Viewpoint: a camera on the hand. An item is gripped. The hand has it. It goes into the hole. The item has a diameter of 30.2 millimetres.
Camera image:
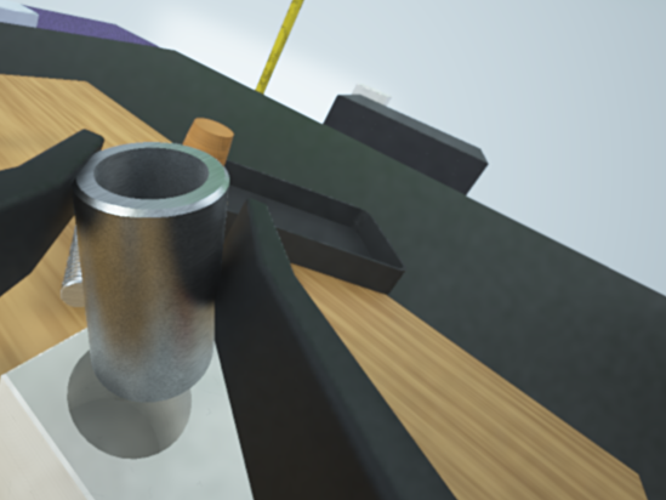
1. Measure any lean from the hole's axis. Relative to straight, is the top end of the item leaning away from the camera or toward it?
It leans 6 degrees toward the camera.
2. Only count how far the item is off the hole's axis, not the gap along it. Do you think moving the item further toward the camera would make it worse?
No
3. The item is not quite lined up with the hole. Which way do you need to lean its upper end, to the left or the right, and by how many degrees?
To the right, 16°
